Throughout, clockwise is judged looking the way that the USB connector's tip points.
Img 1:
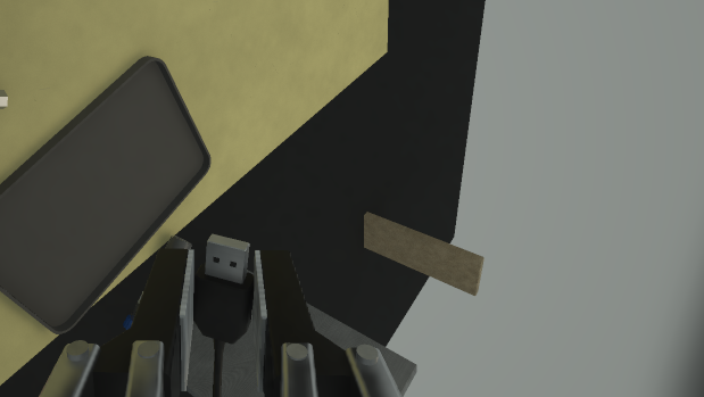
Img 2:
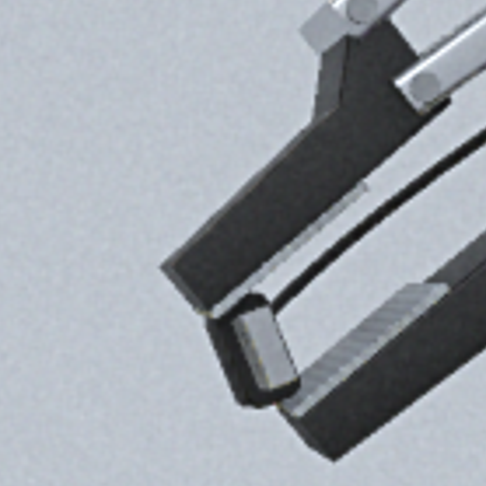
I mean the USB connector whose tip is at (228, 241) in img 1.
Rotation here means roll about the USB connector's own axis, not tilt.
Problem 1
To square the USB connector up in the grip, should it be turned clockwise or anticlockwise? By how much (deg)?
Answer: 18° clockwise
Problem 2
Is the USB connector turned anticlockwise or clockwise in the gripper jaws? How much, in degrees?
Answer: 18° anticlockwise
